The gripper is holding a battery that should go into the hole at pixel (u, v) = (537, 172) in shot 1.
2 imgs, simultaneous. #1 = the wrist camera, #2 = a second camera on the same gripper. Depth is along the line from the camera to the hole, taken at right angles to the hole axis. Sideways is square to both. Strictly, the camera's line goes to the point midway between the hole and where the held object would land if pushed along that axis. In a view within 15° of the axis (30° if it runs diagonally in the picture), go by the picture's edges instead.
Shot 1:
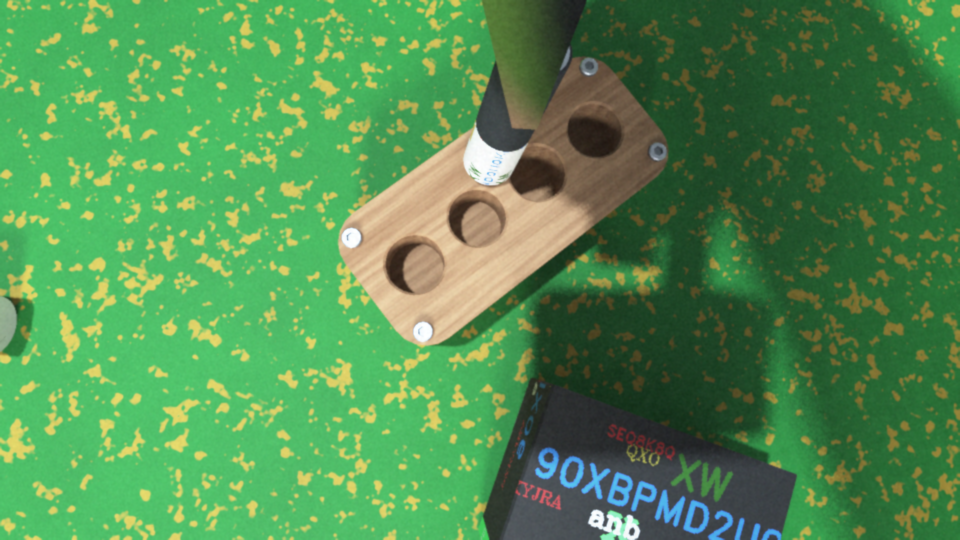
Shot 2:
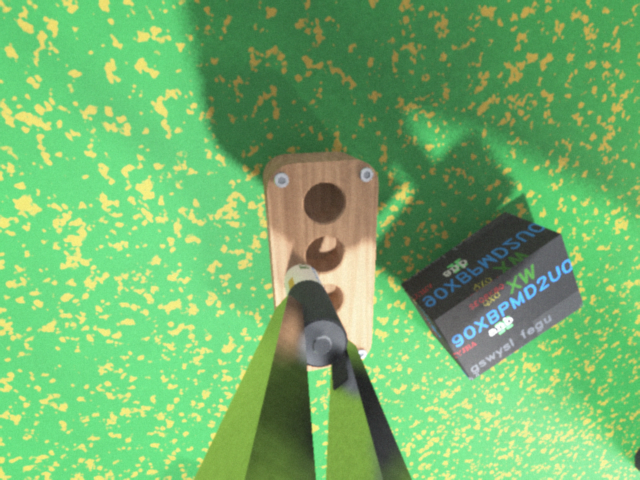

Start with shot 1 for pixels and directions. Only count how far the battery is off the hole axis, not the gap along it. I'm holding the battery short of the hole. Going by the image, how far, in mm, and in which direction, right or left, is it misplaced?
14 mm, left

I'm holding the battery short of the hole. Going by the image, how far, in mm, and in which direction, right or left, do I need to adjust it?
14 mm, right

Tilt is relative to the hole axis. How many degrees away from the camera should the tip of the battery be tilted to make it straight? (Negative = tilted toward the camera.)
10°

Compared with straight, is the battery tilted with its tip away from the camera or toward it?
It's tilted with its tip toward the camera.

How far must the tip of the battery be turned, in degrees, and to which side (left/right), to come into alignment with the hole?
2 degrees, right

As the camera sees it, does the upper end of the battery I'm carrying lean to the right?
Yes
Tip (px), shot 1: [488, 162]
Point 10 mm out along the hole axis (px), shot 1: [544, 161]
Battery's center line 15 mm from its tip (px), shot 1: [500, 135]
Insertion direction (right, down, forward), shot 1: [-0.08, 0.13, 0.99]
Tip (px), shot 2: [301, 280]
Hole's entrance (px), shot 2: [325, 255]
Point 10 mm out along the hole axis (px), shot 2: [331, 265]
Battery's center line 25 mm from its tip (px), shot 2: [309, 305]
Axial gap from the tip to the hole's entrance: 1 mm
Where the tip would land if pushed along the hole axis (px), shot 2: [301, 279]
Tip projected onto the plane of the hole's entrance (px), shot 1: [488, 163]
